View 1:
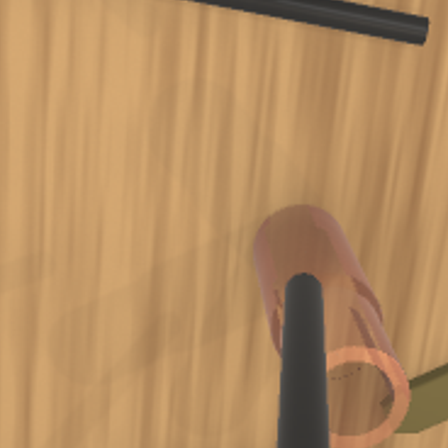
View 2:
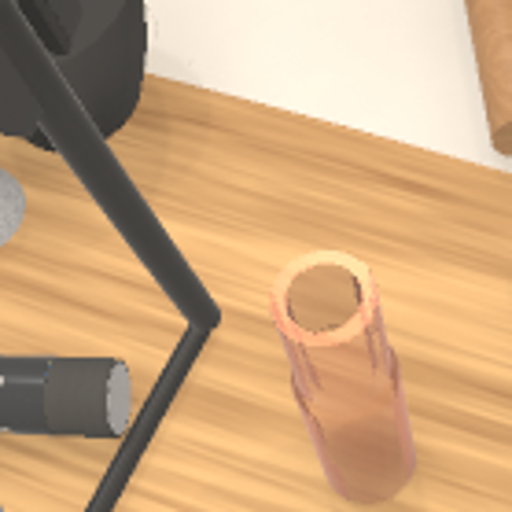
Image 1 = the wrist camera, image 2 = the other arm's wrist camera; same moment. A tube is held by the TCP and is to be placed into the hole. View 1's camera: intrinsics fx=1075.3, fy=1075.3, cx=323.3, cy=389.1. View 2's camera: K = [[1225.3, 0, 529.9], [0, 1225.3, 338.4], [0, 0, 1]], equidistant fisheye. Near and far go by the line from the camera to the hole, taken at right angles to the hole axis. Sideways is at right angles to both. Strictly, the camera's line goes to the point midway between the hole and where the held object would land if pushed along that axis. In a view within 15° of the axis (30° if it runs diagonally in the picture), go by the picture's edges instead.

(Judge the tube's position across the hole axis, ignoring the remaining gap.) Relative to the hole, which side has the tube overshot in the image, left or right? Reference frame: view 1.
Left
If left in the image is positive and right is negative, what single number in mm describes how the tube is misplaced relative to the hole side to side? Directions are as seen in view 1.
+2.0 mm
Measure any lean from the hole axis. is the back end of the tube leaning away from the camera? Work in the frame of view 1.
no
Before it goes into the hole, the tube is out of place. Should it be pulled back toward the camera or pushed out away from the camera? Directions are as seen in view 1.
Pushed out
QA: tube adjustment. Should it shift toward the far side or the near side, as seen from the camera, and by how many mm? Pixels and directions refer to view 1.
Far side, 23.2 mm
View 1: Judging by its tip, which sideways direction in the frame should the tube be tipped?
Left
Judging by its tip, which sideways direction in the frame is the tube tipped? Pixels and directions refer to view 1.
Right
